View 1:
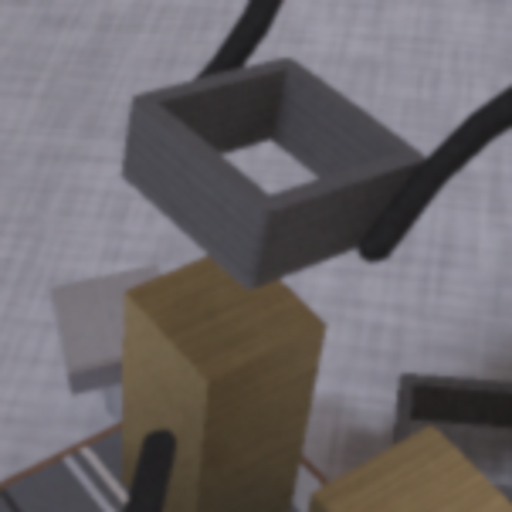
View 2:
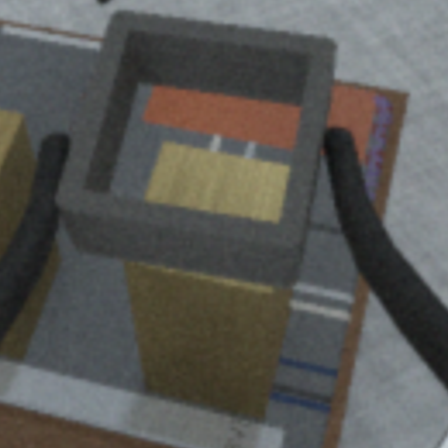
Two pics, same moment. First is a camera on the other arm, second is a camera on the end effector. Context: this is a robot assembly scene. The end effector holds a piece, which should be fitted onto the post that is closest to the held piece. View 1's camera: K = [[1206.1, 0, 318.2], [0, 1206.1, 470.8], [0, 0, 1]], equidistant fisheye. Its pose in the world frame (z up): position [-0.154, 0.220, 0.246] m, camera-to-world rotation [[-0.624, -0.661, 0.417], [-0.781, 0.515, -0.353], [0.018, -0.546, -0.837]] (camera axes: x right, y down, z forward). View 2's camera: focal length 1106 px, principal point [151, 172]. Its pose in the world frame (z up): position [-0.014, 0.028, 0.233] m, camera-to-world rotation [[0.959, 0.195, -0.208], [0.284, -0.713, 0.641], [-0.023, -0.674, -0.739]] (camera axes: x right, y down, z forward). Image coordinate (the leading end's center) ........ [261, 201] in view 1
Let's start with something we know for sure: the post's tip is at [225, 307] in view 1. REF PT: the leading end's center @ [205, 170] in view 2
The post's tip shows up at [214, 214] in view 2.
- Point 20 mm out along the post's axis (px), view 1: [235, 217]
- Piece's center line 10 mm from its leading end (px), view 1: [273, 150]
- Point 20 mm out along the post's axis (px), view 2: [212, 144]
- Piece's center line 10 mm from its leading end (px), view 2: [201, 137]
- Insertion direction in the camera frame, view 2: [0.06, 0.56, 0.82]
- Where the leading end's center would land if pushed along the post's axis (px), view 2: [208, 240]
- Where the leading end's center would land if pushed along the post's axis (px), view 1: [249, 295]
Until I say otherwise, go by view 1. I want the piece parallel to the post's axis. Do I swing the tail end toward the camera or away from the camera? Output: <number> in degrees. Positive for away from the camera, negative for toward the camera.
-4.1
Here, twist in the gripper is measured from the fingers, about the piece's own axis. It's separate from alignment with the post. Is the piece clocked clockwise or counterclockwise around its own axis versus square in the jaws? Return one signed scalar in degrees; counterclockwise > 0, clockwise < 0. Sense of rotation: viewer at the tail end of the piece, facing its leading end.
-13.0
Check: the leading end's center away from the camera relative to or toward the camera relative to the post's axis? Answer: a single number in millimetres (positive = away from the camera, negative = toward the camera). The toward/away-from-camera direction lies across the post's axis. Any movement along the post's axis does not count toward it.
4
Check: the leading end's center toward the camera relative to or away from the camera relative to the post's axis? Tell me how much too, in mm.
Away, 4 mm
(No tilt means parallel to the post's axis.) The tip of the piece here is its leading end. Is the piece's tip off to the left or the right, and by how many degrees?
The left, 4.7°
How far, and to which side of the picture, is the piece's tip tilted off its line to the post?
4.7° to the left
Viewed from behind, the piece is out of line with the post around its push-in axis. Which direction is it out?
Counterclockwise
